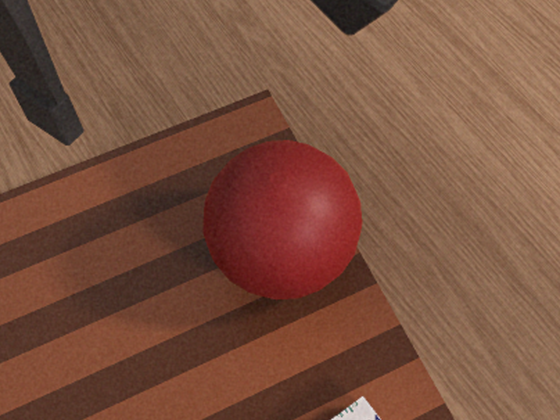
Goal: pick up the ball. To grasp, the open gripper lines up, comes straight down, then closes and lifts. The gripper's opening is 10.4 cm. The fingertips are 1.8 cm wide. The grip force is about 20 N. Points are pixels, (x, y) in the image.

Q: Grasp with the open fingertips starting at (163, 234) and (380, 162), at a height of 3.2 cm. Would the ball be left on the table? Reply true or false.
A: false
